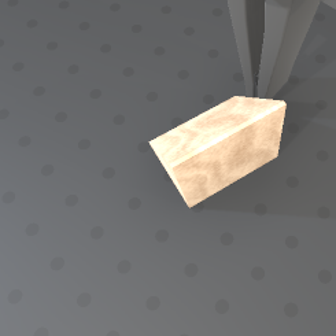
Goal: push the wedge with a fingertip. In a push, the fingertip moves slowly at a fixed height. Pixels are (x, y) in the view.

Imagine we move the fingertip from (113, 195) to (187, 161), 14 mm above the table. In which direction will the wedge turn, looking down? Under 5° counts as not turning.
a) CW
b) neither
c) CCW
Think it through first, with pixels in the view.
In the view, it goes mostly right.
The center of mass is at (217, 144).
The push's line passes through the center of mass.
Pushing right, through the center of mass, slides it with almost no turn.
Answer: b
